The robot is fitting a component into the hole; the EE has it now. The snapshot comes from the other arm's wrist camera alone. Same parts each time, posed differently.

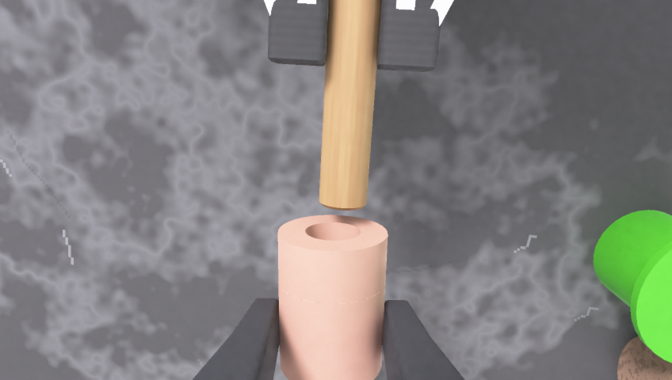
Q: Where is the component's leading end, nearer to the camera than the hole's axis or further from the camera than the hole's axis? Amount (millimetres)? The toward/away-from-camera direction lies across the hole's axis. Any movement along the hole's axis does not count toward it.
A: 3.8 mm further

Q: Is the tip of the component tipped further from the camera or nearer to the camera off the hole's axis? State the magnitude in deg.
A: 0°

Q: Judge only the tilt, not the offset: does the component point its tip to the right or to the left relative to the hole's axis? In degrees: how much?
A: 2° left

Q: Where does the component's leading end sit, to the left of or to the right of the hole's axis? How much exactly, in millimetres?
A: 1.5 mm right

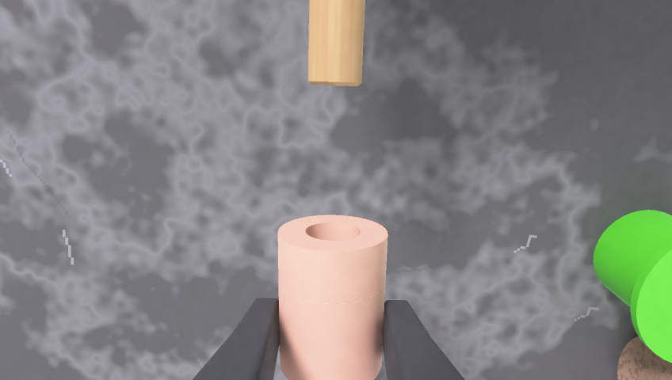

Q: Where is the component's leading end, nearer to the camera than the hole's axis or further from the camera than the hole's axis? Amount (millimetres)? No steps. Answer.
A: 0.0 mm

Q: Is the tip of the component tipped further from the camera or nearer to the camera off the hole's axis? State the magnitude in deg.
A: 0°

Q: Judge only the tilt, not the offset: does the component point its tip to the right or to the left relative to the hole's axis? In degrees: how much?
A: 1° left

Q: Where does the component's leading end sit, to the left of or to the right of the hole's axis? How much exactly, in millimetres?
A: 0.1 mm left

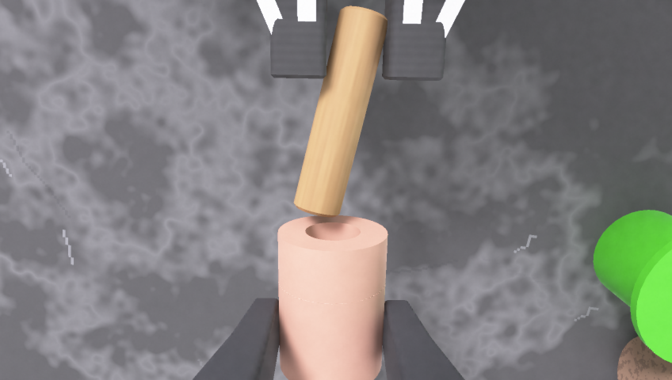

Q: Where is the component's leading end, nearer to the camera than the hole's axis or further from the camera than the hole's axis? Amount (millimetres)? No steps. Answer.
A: 3.9 mm further

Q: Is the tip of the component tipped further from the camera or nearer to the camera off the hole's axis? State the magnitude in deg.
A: 5° nearer

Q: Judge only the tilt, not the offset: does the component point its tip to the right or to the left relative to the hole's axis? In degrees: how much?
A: 13° left

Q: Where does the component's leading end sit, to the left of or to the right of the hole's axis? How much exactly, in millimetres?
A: 2.8 mm left
